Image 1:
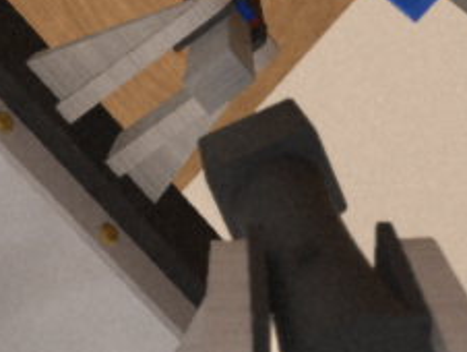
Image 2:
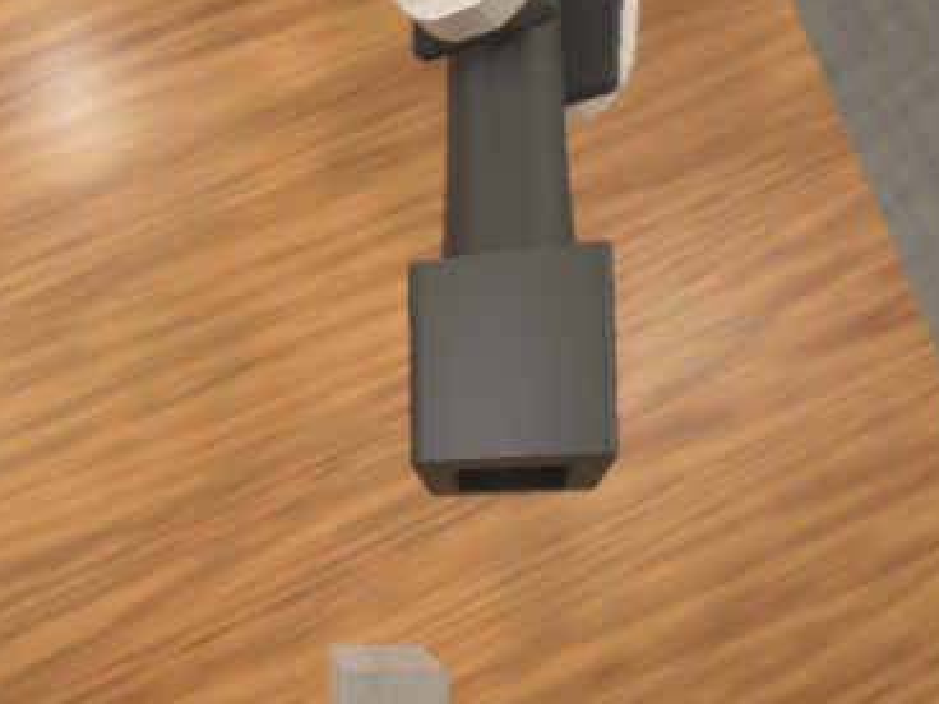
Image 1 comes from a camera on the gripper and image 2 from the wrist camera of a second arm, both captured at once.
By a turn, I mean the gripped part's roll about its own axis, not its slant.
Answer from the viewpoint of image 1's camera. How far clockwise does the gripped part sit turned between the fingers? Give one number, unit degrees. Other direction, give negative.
-22.4
